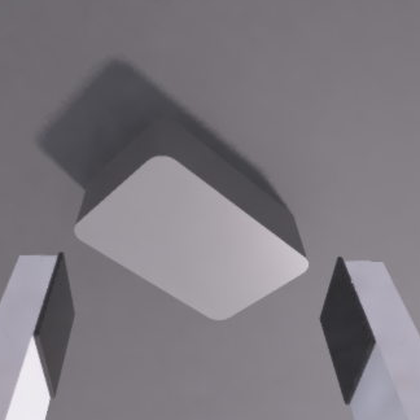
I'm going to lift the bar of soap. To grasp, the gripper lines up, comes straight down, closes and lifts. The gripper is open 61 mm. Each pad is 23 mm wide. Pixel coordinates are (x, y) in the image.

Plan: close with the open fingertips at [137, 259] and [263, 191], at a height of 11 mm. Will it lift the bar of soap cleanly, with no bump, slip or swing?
Yes.
